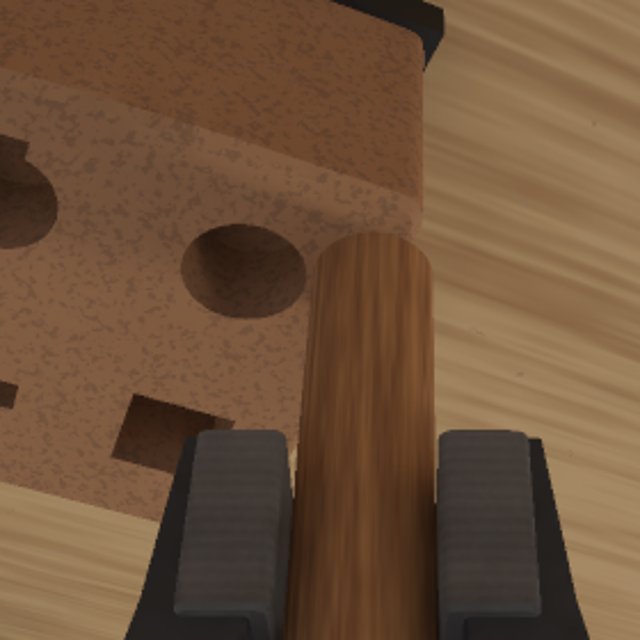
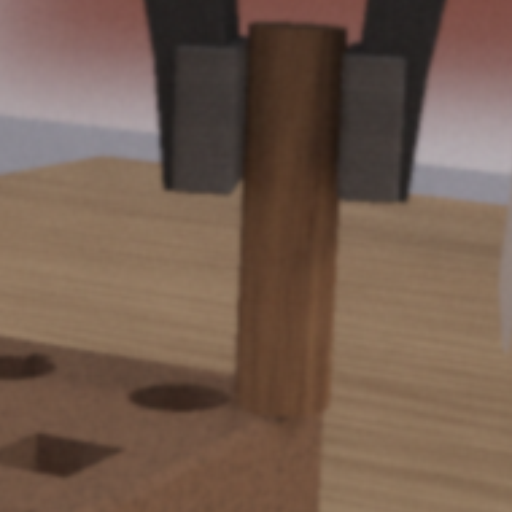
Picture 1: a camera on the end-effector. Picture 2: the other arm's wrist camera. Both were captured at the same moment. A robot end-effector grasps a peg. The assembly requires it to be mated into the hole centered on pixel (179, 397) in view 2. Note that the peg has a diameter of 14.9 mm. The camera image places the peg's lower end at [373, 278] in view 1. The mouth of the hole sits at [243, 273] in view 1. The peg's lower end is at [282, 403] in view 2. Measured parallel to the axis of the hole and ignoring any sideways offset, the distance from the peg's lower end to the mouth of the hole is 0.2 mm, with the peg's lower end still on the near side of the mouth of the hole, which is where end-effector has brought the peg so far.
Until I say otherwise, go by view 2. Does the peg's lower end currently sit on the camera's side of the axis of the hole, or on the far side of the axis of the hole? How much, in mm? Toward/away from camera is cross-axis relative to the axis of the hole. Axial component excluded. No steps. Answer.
2.3 mm to the camera's side
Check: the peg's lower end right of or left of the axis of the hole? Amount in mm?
15.9 mm right
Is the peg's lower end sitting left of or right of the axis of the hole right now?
Right
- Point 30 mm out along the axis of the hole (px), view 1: [216, 459]
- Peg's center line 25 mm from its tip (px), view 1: [367, 430]
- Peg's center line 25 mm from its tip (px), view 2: [289, 244]
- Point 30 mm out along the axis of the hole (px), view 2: [185, 206]
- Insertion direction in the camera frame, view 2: [-0.06, 0.99, 0.15]
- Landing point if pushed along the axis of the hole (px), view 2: [282, 404]
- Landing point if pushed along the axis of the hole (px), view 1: [373, 278]
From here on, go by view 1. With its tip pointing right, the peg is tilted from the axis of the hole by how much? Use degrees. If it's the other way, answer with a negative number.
0.0
